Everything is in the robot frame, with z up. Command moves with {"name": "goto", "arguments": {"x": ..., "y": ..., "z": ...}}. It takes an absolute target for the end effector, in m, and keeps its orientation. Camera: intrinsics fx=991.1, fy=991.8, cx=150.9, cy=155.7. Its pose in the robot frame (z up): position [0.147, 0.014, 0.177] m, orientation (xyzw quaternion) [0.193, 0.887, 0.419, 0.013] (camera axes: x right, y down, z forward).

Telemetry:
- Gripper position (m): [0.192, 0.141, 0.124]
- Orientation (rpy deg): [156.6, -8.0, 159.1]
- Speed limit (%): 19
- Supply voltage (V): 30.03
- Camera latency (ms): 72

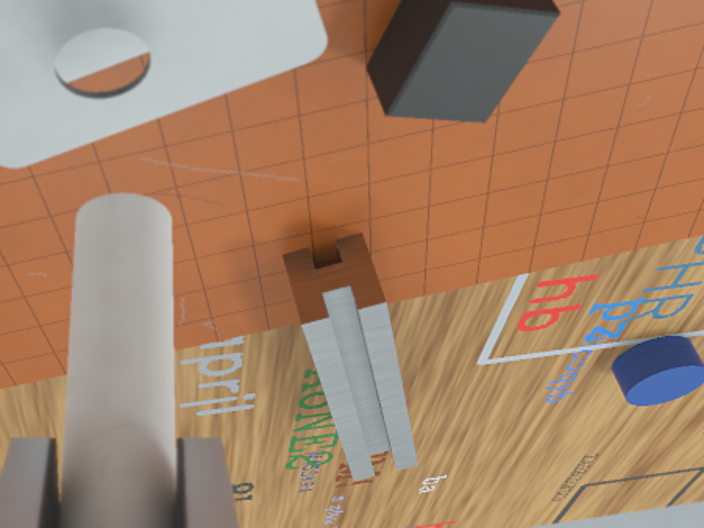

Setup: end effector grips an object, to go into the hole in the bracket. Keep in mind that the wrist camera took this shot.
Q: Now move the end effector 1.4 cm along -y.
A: {"name": "goto", "arguments": {"x": 0.192, "y": 0.127, "z": 0.124}}
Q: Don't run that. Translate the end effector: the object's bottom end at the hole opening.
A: {"name": "goto", "arguments": {"x": 0.188, "y": 0.128, "z": 0.100}}
